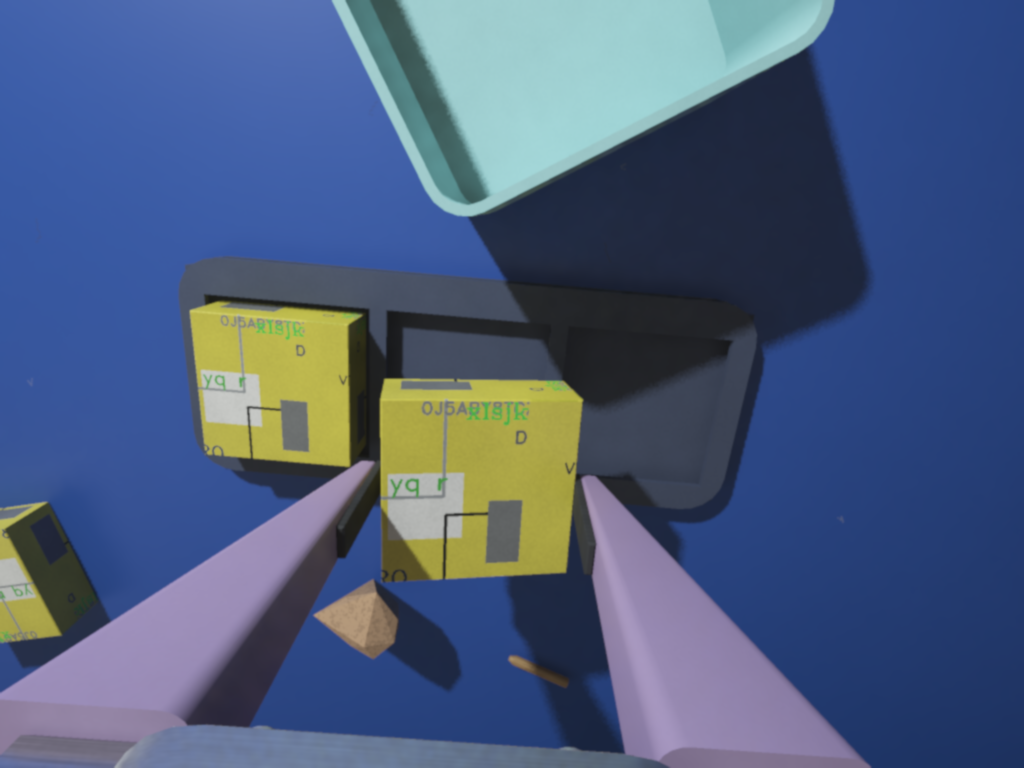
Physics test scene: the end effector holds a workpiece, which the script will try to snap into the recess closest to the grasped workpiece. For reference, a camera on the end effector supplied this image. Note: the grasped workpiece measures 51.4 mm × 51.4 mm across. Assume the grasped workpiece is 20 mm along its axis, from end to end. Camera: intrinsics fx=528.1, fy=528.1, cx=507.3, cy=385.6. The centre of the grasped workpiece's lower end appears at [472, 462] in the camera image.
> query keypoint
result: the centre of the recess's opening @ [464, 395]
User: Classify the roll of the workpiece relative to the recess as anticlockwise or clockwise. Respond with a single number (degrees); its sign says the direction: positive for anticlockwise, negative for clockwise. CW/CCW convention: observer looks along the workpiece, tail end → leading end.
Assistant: 1
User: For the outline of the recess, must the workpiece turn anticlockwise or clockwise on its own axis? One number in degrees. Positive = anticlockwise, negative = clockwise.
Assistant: -1
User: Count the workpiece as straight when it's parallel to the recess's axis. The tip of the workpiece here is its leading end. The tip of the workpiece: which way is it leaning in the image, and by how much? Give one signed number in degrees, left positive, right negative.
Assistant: 10°
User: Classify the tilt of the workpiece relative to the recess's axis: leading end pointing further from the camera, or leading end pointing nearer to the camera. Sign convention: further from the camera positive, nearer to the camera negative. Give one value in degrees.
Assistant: 6
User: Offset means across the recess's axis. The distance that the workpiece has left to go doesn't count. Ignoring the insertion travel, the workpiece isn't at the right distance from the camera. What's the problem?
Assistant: It's too far from the camera.
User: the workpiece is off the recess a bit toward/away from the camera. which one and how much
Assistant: away, 6 mm
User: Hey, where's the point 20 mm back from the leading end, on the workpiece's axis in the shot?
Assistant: [480, 492]
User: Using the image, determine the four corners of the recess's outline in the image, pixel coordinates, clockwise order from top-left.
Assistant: [386, 310], [551, 324], [535, 472], [384, 459]
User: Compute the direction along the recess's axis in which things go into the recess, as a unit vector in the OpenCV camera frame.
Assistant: [0.03, -0.32, 0.95]
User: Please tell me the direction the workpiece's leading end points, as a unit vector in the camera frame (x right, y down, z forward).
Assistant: [-0.17, -0.26, 0.95]
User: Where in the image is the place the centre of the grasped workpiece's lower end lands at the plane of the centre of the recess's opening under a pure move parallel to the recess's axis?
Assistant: [481, 416]
